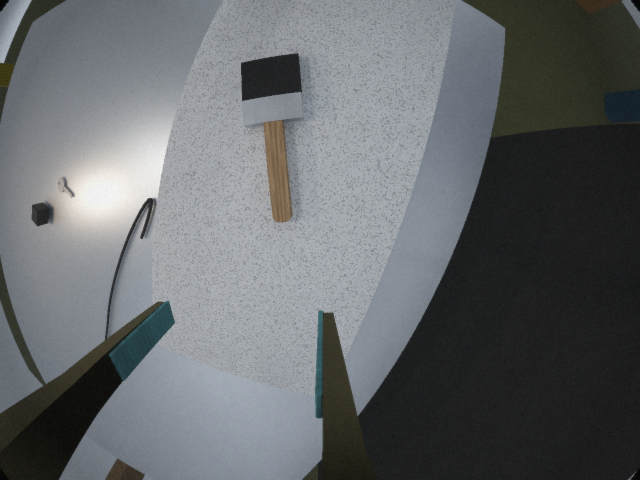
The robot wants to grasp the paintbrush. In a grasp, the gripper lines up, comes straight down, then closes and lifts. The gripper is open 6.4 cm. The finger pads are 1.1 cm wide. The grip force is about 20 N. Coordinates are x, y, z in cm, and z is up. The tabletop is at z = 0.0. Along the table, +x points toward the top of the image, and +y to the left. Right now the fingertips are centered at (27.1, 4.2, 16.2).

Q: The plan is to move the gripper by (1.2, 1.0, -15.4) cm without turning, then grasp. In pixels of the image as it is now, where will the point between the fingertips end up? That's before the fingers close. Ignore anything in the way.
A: (278, 220)

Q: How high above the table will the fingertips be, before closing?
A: 0.8 cm

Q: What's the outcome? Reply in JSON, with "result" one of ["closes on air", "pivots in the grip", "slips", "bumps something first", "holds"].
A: {"result": "holds"}
